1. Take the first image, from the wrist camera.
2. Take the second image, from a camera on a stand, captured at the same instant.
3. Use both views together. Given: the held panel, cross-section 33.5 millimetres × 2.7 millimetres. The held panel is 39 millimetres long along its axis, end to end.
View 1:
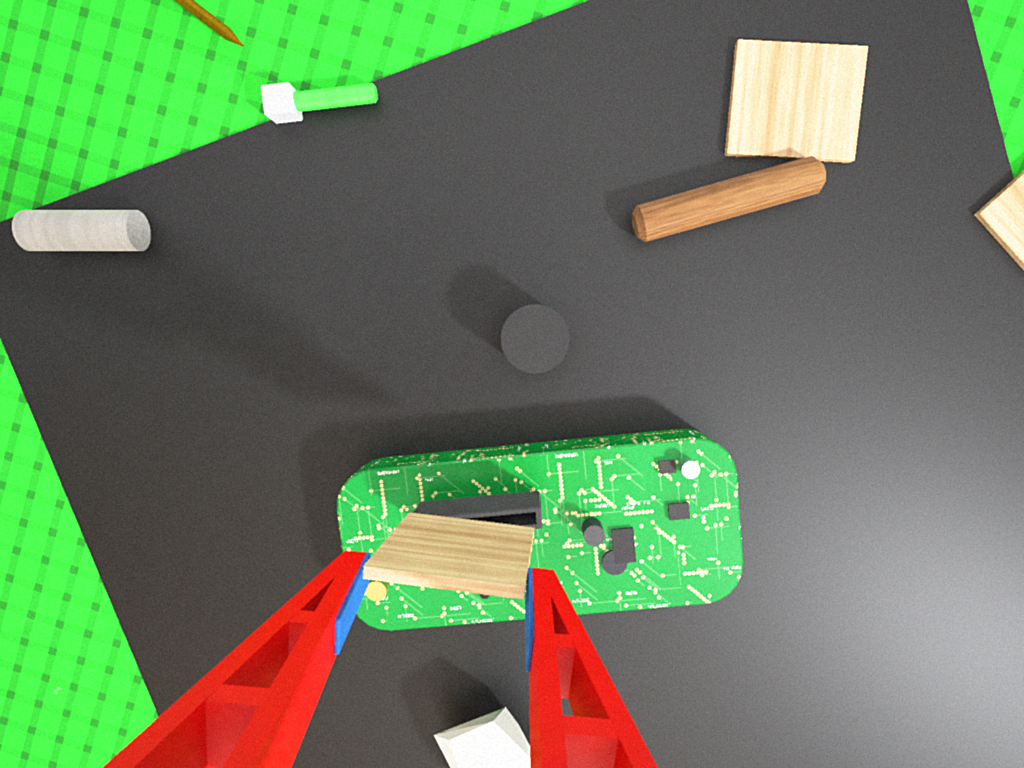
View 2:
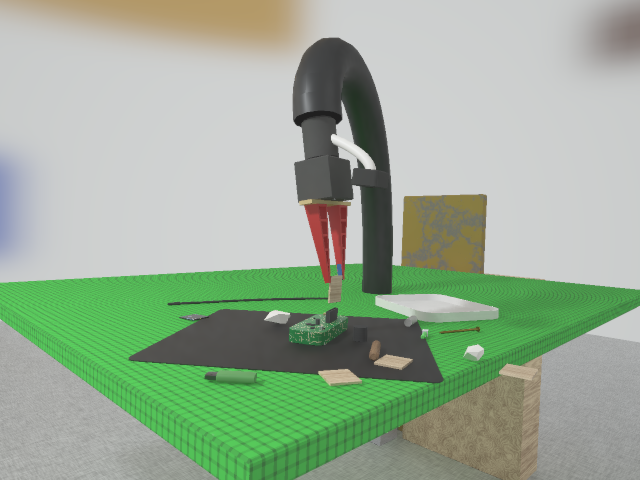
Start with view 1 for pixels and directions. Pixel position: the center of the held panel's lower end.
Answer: (470, 524)
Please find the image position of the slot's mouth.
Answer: (475, 523)
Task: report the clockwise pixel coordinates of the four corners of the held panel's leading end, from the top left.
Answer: (409, 512), (534, 527), (533, 537), (408, 522)
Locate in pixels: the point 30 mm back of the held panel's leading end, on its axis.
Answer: (450, 566)
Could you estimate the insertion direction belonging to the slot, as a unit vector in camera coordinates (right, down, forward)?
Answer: [0.03, -0.11, 0.99]
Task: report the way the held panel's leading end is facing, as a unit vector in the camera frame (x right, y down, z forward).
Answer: [0.08, -0.09, 0.99]
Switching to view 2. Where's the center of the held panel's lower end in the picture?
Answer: (334, 302)
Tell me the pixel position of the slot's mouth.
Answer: (332, 309)
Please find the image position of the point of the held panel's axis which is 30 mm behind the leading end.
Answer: (335, 282)
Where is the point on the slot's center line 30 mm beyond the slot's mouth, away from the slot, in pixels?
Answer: (332, 289)
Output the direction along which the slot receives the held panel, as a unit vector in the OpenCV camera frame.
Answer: [-0.03, 1.00, 0.03]
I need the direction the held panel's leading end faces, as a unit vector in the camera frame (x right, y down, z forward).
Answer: [-0.07, 1.00, -0.01]
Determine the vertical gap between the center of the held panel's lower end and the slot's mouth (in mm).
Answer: 10.9 mm
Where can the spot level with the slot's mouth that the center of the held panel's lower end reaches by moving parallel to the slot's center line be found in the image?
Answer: (334, 309)
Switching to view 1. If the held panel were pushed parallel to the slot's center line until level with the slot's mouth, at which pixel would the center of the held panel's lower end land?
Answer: (474, 512)
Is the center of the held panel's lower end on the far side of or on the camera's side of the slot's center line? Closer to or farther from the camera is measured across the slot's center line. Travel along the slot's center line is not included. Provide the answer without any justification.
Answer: camera's side
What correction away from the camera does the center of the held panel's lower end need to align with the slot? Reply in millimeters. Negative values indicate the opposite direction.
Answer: 3.1
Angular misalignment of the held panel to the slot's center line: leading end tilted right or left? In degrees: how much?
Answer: right, 3.1°
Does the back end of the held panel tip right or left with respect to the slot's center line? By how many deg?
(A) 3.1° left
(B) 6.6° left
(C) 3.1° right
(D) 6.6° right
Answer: A
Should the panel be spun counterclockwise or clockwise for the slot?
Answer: Counterclockwise
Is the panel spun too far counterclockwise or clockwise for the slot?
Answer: Clockwise
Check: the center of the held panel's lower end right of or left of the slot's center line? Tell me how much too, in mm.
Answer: left, 1.1 mm
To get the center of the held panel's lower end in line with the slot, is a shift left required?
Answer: no
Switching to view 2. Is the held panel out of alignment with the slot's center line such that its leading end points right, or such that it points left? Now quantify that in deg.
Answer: left, 1.9°
